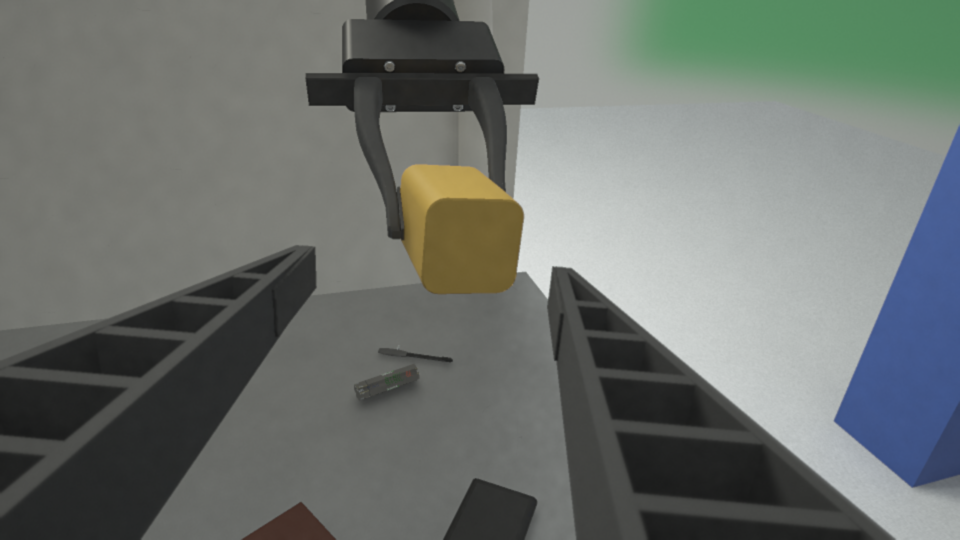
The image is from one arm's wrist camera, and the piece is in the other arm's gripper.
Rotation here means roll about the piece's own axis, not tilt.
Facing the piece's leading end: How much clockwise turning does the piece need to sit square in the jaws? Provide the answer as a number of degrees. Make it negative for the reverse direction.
-5
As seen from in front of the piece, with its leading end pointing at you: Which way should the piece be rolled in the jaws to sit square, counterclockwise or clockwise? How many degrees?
counterclockwise, 5°
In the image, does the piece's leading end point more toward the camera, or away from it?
toward
